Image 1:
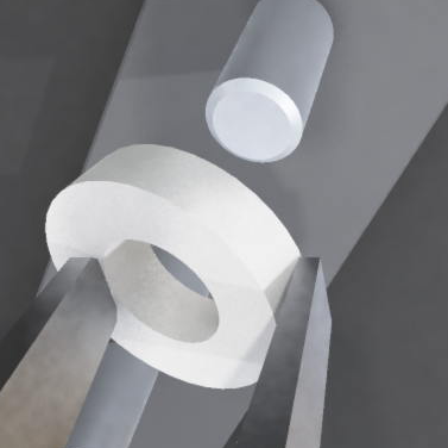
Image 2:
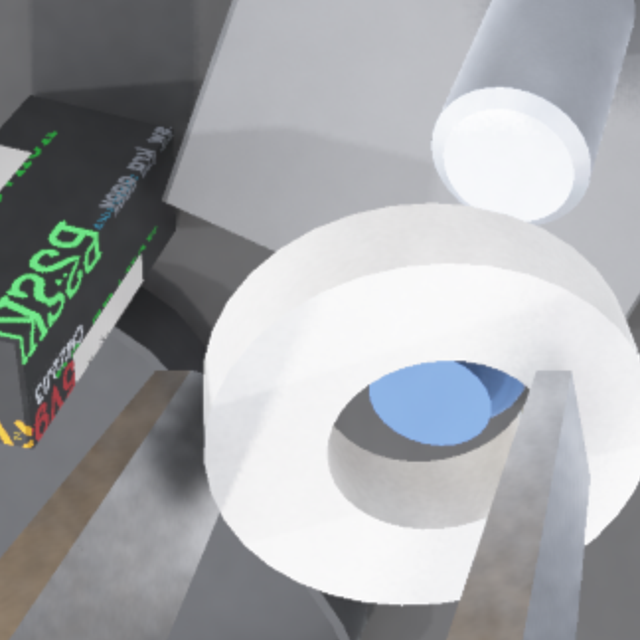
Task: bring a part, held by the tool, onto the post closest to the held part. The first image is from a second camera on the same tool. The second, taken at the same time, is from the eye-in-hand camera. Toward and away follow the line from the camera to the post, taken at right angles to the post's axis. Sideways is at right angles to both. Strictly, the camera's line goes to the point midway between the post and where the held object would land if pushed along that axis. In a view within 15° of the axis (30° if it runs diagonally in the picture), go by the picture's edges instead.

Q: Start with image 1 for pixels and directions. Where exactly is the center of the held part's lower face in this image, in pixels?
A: [200, 253]
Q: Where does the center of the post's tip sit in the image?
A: [252, 126]
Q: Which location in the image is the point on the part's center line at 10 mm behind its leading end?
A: [166, 287]
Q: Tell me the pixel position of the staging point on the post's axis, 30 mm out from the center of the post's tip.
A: [218, 206]
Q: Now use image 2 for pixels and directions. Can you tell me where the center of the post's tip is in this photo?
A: [509, 167]
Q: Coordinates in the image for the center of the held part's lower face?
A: [428, 382]
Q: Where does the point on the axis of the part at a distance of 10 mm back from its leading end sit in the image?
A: [439, 439]
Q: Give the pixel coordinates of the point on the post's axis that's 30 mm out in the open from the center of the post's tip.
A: [460, 301]
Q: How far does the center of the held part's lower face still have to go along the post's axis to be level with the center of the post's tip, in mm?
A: 44.6 mm
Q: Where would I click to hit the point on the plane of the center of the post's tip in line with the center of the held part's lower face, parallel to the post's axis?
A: [506, 168]
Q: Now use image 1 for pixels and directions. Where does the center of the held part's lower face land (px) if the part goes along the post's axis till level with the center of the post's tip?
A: [253, 125]
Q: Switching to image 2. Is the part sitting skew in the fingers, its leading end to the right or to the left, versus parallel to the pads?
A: left
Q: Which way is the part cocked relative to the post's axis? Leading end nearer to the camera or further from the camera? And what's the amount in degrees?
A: 9° further
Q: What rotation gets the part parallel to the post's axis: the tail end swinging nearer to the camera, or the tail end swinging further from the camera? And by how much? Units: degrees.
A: 9° further
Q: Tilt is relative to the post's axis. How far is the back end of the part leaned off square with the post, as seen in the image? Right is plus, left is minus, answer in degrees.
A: 18°
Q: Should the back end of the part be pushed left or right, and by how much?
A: Left, 18°
